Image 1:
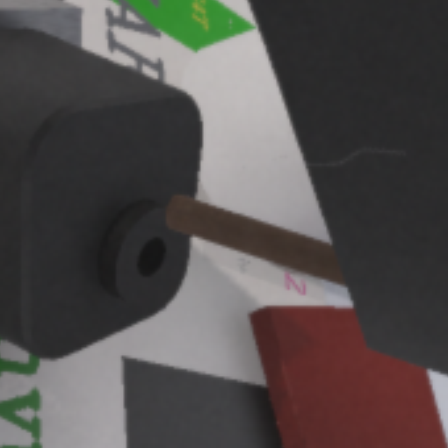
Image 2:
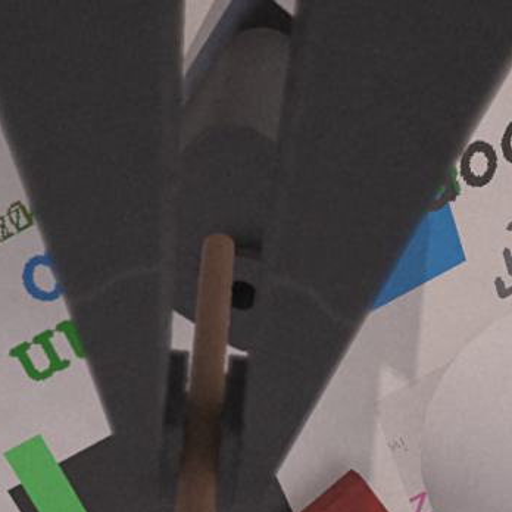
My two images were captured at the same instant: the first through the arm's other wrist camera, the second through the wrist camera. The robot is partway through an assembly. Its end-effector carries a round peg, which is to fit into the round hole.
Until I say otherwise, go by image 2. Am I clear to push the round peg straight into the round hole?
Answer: No. Tilt the round peg's tail end 7.5° to the left, pivoting on its leading end. Shift the round peg 5.4 mm to the right and 18.2 mm further from the camera. Then slide it straight in.
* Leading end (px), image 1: x=175, y=211
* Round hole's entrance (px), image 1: x=151, y=257
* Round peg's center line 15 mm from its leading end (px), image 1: x=280, y=246
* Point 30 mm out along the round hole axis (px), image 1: x=316, y=336
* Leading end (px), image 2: x=218, y=246
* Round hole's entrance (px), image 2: x=240, y=295
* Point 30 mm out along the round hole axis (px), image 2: x=206, y=426
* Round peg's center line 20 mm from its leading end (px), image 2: x=209, y=346
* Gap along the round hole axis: 12.0 mm
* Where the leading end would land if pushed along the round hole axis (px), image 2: x=233, y=196
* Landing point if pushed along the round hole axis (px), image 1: x=102, y=178
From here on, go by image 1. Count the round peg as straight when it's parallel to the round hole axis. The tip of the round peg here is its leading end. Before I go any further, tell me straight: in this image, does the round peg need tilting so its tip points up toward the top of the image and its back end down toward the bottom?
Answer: Yes
